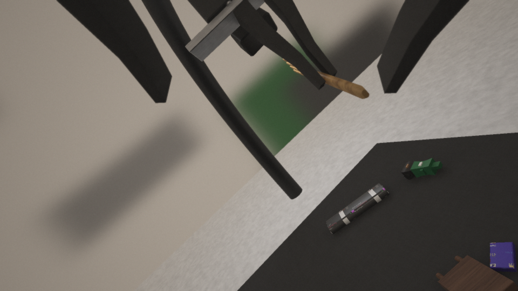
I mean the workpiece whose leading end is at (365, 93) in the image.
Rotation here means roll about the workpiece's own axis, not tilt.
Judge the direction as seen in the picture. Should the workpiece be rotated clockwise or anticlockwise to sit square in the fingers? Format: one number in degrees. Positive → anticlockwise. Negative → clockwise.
-7
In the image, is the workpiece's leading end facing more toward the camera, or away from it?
toward
